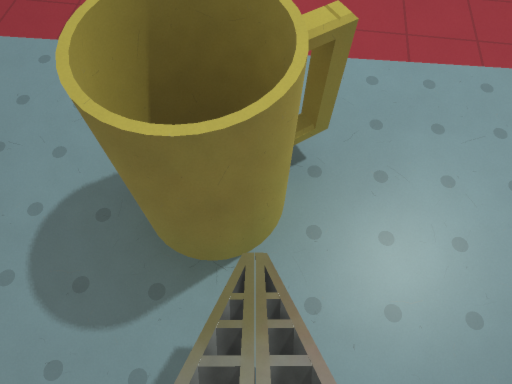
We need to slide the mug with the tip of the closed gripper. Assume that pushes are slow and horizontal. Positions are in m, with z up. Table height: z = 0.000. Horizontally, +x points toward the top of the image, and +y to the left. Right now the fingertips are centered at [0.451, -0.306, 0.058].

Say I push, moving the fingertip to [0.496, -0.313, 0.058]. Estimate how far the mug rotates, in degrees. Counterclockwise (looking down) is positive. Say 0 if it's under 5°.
17
